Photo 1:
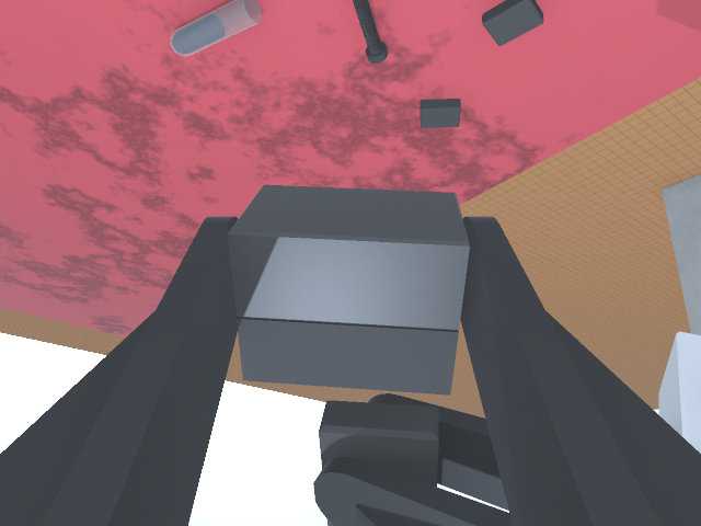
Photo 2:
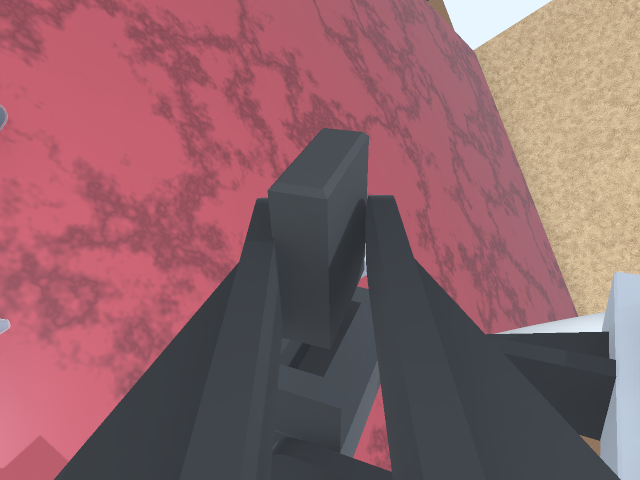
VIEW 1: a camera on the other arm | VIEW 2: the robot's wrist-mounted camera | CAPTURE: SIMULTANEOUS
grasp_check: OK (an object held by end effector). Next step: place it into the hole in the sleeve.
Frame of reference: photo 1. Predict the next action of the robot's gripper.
Swing the object's rear end 3° left, pivoting on its leading end. Roll it 3° clockwise, as seen from its rear end. Shift the object 5.0 mm left and 3.1 mm away from the camera. Then push it straight in.

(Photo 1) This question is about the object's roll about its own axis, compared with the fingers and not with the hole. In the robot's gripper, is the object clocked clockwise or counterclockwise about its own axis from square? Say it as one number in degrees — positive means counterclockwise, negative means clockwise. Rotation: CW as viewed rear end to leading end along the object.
-19
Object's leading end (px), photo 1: [379, 415]
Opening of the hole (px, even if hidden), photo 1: [350, 349]
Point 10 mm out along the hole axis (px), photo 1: [350, 397]
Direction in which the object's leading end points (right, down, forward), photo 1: [-0.05, -0.89, -0.46]
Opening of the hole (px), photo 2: [321, 330]
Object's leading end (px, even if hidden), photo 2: [326, 304]
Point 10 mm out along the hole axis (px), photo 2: [321, 287]
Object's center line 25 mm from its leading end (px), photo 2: [323, 163]
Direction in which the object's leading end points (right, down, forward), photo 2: [0.03, 0.82, 0.57]
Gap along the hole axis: 10.9 mm
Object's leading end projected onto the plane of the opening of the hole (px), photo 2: [326, 353]
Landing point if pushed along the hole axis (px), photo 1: [382, 362]

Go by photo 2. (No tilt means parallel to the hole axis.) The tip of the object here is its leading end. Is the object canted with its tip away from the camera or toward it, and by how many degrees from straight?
Tip away from the camera, 3°

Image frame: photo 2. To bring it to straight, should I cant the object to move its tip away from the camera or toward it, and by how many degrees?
Tip toward the camera, 3°
